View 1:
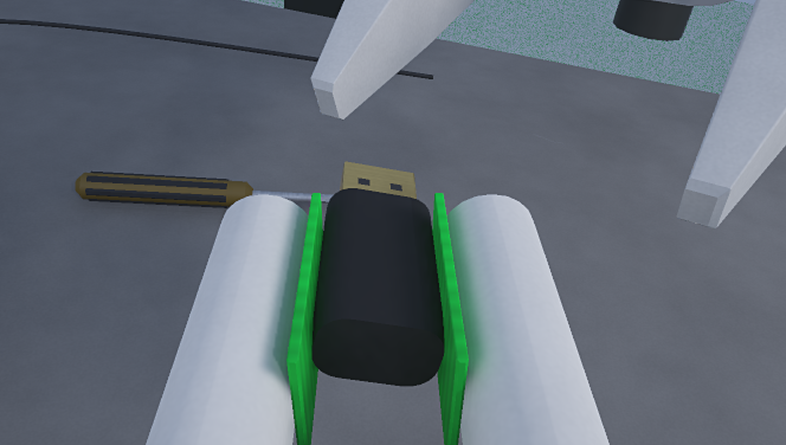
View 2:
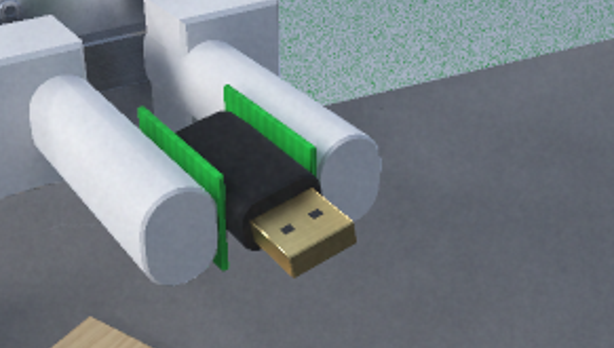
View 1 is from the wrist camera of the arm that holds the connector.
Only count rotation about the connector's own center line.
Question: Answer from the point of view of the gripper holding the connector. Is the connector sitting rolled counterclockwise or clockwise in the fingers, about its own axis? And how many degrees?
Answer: clockwise, 11 degrees
